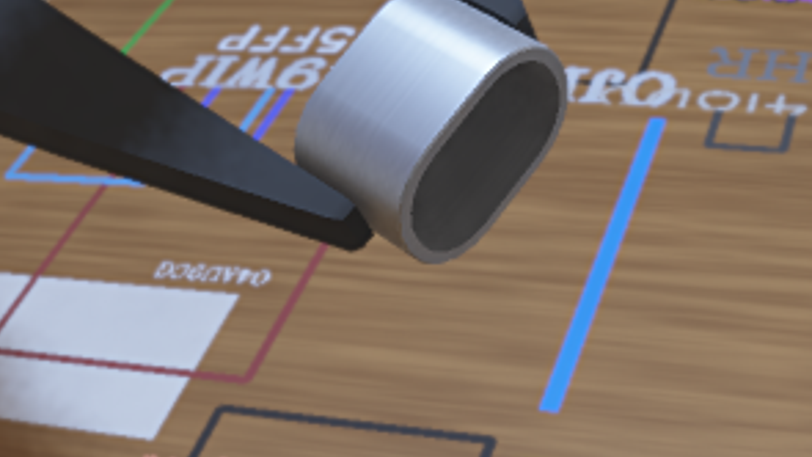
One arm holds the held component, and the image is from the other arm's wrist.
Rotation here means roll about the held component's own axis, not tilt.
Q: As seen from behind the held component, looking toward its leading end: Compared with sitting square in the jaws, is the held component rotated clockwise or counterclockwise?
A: Clockwise
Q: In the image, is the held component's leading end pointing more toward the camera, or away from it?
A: Toward
